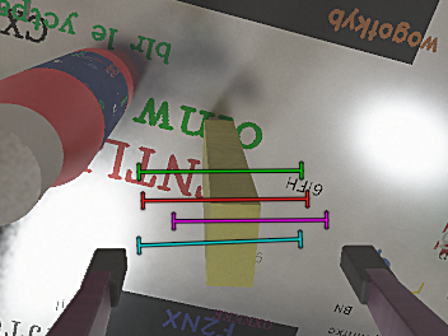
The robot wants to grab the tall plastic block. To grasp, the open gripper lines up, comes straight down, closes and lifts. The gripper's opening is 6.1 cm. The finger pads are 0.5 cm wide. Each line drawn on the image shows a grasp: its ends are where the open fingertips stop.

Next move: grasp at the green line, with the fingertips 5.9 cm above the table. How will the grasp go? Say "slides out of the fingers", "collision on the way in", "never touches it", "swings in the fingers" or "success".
success
